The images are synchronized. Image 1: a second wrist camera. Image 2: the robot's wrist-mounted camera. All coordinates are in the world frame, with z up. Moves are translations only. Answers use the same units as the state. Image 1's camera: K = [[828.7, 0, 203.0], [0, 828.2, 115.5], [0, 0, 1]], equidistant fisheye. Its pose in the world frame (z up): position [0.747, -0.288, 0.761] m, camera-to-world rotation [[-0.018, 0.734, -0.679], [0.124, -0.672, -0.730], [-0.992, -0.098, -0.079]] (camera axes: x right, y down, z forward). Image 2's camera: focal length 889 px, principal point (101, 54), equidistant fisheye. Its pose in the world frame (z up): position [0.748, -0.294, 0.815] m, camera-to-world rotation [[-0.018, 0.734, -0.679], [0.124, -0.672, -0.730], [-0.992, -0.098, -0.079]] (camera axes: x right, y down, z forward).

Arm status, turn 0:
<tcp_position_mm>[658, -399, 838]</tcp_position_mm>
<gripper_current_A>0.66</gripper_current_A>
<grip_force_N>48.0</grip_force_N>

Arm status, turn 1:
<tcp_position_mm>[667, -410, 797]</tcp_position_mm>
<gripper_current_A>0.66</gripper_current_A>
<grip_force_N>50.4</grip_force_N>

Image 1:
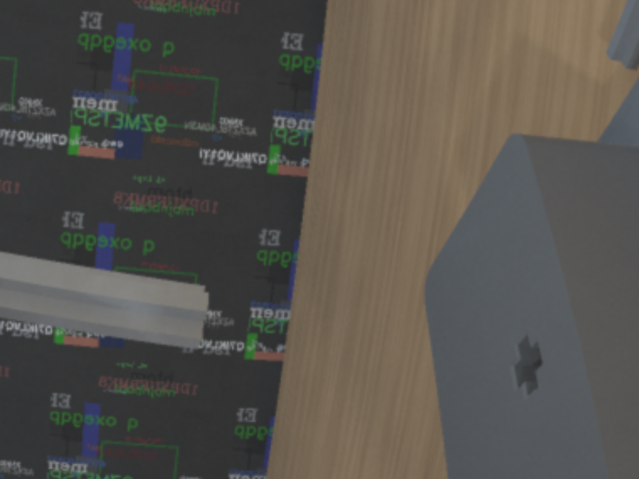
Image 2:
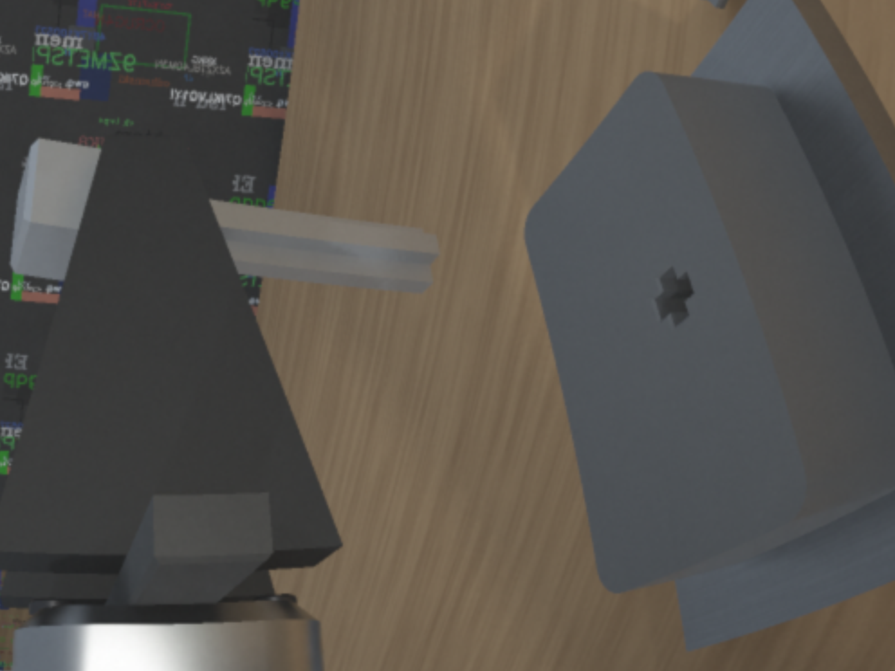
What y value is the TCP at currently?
-410
